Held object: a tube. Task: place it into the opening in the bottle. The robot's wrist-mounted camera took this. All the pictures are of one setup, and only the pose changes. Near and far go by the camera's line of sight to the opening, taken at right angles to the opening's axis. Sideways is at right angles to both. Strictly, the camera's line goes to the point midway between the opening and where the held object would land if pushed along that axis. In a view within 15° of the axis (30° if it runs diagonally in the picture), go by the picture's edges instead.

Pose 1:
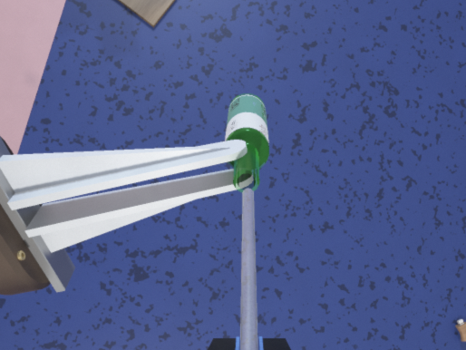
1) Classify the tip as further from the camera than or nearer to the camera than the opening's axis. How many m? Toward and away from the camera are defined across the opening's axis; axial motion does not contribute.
0.0010 m further
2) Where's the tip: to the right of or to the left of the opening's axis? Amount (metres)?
0.0009 m right
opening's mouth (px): [246, 182]
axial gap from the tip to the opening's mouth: 0.0093 m

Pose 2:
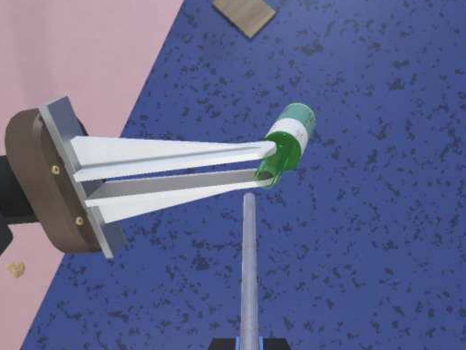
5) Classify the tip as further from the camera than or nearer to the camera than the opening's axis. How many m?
0.0025 m nearer
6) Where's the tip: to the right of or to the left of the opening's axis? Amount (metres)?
0.0025 m left
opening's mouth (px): [265, 178]
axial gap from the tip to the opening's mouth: 0.0293 m

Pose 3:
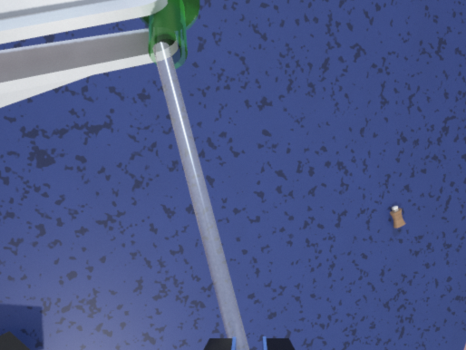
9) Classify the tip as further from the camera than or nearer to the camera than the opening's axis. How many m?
0.0034 m nearer
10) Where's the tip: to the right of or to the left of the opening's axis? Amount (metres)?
0.0022 m left
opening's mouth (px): [168, 52]
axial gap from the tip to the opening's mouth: 0.0042 m

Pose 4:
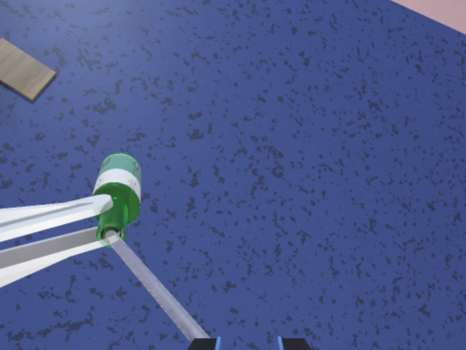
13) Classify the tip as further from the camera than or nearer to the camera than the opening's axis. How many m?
0.0003 m nearer
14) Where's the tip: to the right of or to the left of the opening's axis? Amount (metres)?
0.0001 m left
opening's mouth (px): [111, 235]
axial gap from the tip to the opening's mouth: 0.0011 m

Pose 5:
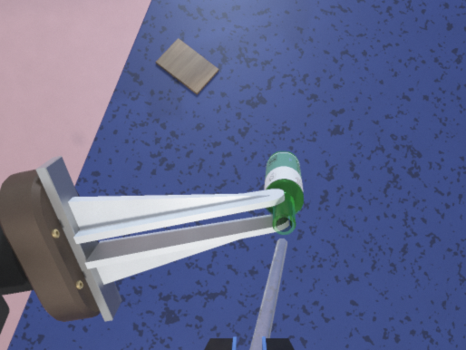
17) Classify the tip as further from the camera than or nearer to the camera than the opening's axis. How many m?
0.0011 m nearer
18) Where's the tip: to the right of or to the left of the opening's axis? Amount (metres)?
0.0010 m left
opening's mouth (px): [284, 224]
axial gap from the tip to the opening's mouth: 0.0238 m

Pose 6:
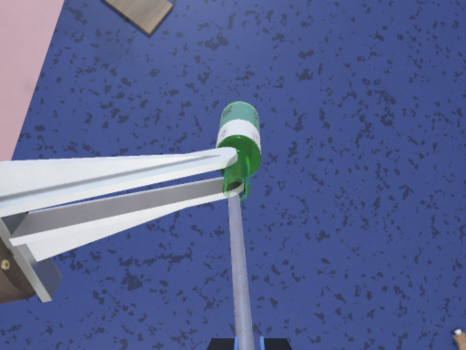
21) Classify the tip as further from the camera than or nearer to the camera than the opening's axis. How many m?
0.0023 m further
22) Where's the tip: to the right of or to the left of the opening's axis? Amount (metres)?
0.0009 m left
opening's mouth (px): [236, 190]
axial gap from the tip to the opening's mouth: 0.0025 m

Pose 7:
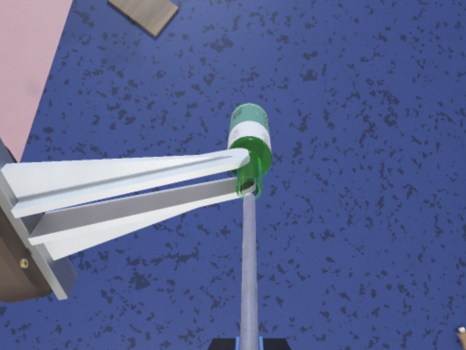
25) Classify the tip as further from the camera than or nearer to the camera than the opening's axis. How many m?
0.0000 m
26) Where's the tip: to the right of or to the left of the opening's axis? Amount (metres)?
0.0000 m
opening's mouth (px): [249, 190]
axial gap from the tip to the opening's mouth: 0.0079 m

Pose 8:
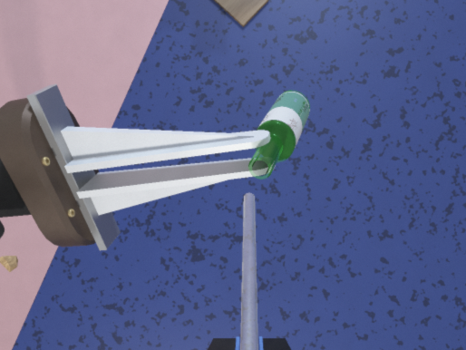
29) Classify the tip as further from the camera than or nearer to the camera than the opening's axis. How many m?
0.0007 m further
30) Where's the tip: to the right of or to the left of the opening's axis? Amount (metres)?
0.0020 m right
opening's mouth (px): [260, 168]
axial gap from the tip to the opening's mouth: 0.0292 m
